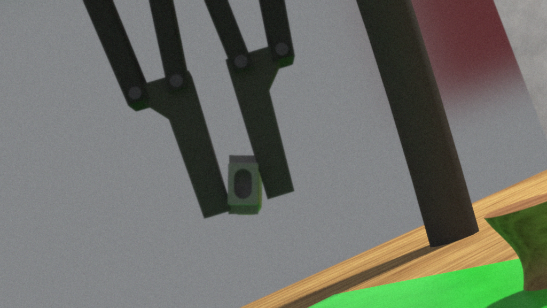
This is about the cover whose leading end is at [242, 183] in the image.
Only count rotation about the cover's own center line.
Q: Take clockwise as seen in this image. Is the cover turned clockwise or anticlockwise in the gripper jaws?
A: clockwise
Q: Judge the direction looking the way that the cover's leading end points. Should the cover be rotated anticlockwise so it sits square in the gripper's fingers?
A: no
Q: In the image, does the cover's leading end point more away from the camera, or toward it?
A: toward
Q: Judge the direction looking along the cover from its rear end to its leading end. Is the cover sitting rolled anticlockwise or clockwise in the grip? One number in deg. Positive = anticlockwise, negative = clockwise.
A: 18
